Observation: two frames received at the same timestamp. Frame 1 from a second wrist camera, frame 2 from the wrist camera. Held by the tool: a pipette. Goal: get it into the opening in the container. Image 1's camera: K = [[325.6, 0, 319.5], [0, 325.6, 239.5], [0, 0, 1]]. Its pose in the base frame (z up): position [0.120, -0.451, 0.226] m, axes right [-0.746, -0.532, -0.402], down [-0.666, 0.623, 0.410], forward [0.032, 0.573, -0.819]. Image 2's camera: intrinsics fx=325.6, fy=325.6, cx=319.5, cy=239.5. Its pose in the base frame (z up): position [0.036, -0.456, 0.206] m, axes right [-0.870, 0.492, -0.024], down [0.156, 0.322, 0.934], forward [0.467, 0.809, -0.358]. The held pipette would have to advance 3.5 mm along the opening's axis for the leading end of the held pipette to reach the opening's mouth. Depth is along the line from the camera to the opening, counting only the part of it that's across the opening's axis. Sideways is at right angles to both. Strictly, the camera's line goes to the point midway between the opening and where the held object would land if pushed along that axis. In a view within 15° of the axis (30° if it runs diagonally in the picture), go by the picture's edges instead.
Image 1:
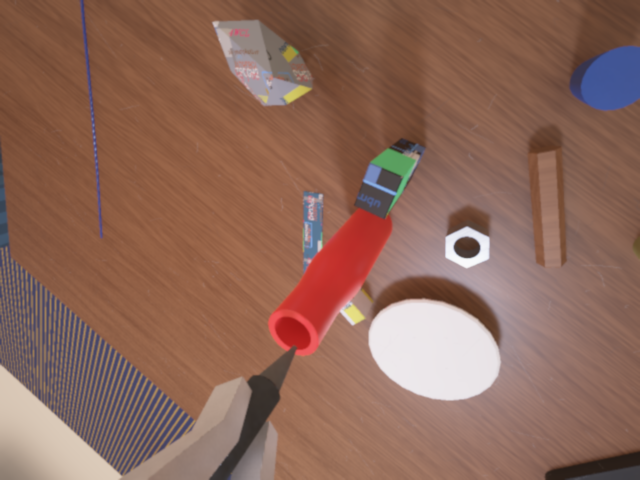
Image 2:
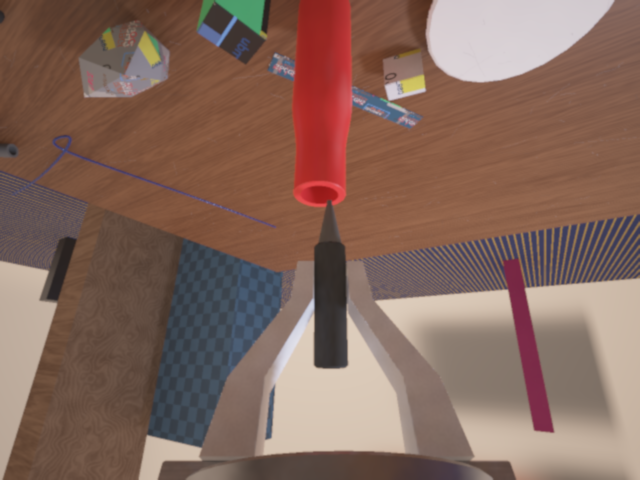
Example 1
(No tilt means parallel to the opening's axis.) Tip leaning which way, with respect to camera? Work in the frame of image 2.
Toward the camera.

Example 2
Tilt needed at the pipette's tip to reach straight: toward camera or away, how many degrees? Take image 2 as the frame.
Away, 4°

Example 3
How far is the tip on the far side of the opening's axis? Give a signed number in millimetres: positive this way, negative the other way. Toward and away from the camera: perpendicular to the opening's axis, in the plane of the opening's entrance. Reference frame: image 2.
-1.1

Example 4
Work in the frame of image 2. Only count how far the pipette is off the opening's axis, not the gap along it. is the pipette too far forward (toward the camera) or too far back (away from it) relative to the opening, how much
too far forward, 1.1 mm

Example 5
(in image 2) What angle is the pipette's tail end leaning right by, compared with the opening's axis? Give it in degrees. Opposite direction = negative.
1

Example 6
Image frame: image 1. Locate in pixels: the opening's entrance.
(292, 333)

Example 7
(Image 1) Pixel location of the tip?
(295, 347)

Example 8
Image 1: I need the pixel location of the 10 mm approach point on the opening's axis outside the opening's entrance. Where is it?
(281, 348)

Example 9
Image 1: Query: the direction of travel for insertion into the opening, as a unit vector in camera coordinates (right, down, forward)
[0.40, -0.41, 0.82]

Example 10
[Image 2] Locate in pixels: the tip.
(329, 200)

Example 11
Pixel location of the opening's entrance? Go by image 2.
(319, 195)

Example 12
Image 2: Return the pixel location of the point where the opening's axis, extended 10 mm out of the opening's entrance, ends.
(318, 214)

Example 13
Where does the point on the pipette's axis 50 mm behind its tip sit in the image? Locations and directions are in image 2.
(330, 307)

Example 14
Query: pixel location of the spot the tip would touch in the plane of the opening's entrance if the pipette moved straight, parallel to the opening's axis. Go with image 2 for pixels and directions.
(329, 194)

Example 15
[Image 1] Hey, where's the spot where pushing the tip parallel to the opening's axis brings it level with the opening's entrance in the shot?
(298, 342)

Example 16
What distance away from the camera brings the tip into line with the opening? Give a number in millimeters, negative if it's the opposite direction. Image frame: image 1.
-2.0
